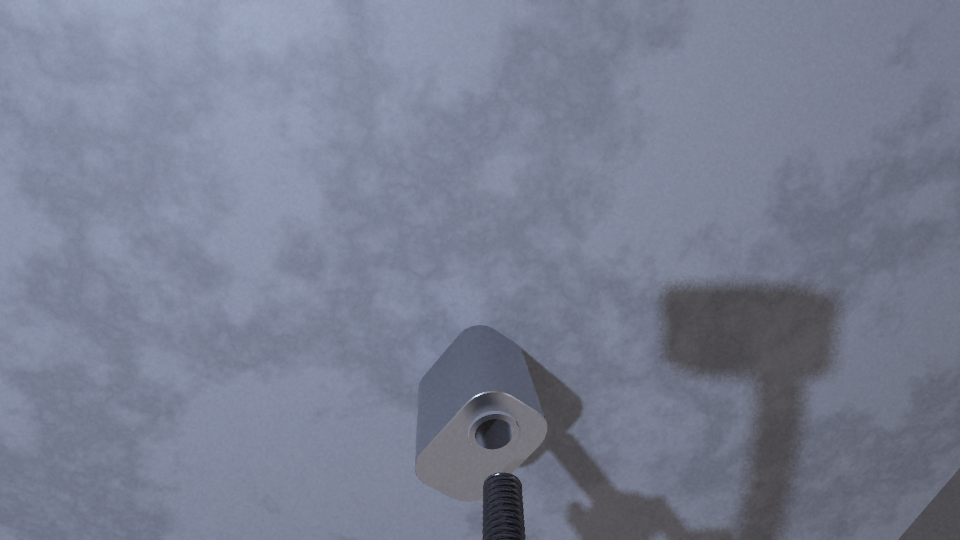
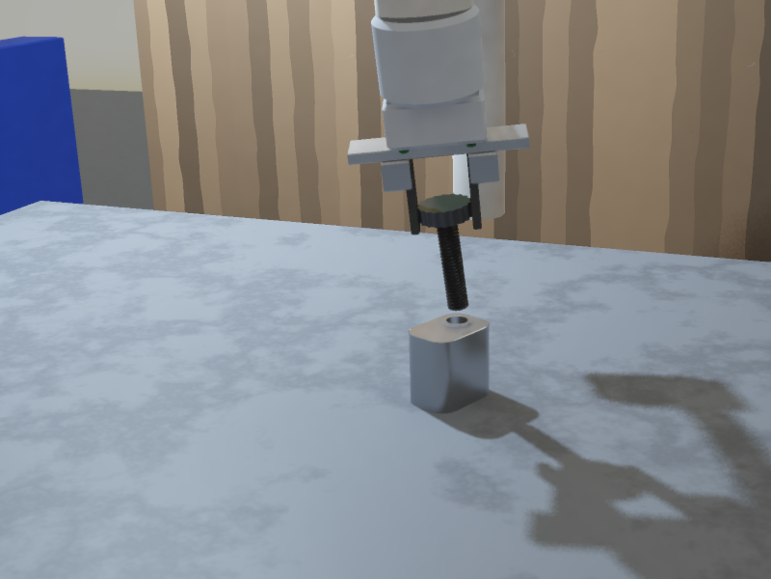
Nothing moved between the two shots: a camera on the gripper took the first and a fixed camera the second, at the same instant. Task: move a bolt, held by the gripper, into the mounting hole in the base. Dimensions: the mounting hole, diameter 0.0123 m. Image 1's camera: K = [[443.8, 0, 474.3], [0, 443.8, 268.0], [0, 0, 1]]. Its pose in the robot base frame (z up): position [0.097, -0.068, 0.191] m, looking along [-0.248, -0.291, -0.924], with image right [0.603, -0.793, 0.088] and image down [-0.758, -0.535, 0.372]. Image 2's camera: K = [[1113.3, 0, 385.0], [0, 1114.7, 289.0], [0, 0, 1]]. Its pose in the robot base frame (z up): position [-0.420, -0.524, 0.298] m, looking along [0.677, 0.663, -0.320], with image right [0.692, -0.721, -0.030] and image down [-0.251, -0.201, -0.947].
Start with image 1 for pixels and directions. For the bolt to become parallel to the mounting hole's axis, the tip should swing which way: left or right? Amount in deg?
7 degrees left

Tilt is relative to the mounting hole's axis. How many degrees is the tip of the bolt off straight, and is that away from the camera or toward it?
4°, toward the camera

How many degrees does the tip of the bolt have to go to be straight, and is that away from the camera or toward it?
4°, away from the camera

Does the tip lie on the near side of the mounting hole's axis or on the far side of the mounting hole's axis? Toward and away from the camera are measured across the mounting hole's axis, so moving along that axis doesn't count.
Far side

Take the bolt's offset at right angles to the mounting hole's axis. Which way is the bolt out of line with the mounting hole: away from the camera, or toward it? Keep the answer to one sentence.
It is out of line away from the camera.

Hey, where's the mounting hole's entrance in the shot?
(494, 434)

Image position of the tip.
(502, 484)

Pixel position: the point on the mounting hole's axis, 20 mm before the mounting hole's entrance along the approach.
(503, 486)

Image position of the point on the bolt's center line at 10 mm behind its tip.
(503, 515)

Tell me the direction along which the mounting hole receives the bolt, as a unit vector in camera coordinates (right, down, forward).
[-0.09, -0.37, 0.92]

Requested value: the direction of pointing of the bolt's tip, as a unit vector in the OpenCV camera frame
[0.03, -0.46, 0.89]

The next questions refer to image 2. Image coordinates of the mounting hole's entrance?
(457, 320)

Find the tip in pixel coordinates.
(458, 306)

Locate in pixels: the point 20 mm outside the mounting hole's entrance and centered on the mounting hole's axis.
(456, 286)

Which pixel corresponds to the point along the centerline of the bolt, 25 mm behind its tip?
(452, 264)

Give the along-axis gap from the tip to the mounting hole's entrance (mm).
11.3

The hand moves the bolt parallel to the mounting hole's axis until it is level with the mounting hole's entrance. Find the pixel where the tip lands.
(458, 325)

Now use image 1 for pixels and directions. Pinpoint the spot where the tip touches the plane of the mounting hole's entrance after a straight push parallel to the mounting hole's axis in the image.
(497, 456)
